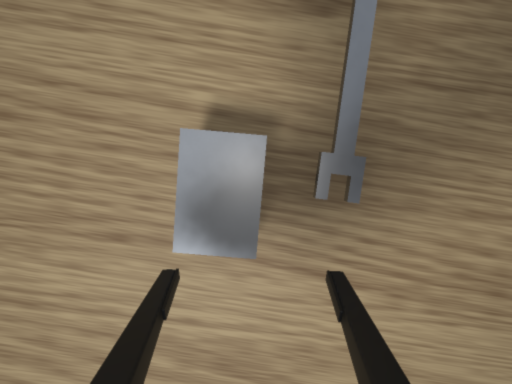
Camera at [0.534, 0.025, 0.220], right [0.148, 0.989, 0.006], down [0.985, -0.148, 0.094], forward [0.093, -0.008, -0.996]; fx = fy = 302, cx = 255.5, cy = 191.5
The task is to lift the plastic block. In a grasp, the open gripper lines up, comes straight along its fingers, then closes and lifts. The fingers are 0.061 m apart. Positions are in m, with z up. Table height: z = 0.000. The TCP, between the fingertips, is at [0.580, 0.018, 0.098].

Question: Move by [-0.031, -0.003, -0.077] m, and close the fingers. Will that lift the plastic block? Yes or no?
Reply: No

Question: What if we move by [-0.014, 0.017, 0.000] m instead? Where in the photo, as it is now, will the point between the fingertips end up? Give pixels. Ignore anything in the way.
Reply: [288, 234]

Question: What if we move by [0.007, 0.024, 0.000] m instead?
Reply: [311, 281]
